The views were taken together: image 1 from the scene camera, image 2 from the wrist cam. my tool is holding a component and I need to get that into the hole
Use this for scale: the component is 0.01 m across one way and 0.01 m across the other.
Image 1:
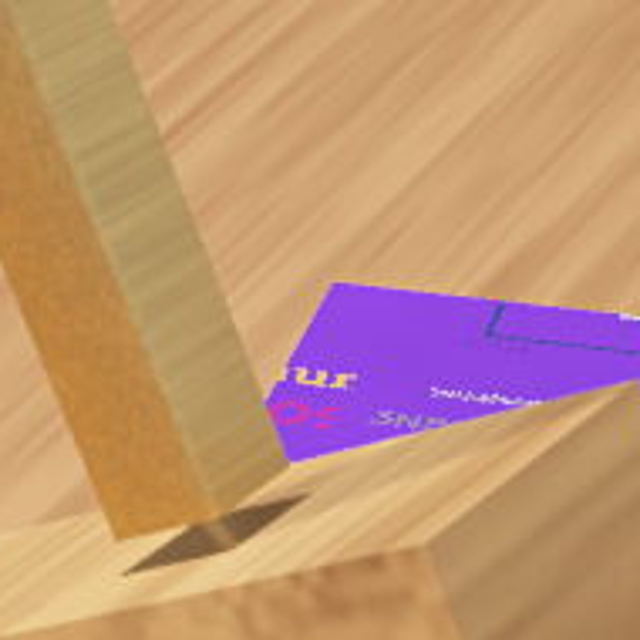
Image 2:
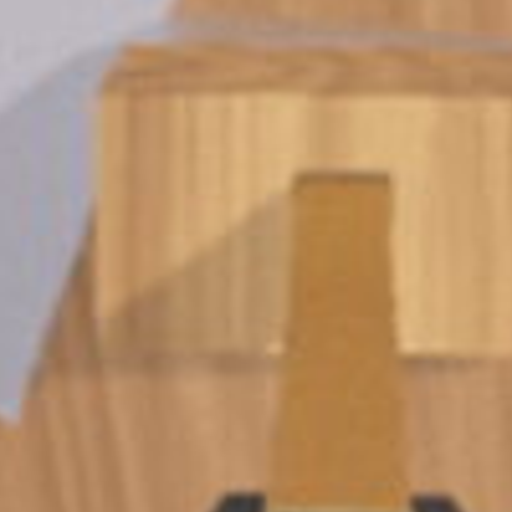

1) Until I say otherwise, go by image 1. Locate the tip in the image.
(203, 504)
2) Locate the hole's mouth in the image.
(215, 534)
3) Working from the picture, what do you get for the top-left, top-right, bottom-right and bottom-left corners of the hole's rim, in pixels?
(115, 577), (199, 519), (314, 491), (232, 551)
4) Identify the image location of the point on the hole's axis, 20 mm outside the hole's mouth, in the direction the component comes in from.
(108, 268)
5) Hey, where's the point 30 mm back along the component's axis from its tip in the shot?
(39, 97)
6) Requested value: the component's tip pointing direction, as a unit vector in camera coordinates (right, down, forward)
[0.37, 0.87, 0.33]
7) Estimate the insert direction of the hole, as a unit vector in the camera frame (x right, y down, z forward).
[0.37, 0.87, 0.33]
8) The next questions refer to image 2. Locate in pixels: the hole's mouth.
(341, 219)
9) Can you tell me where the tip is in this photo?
(341, 224)
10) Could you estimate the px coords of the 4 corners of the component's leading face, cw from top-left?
(297, 179), (387, 181), (386, 269), (296, 267)
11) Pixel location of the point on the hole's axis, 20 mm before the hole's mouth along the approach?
(341, 263)
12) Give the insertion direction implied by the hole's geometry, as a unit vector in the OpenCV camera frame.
[0.04, -0.28, 0.96]
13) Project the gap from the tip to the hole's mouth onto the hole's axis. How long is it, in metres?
0.002 m
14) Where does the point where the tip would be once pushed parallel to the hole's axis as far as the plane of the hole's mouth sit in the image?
(341, 219)
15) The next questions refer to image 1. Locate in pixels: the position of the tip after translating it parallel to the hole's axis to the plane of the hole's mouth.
(215, 534)
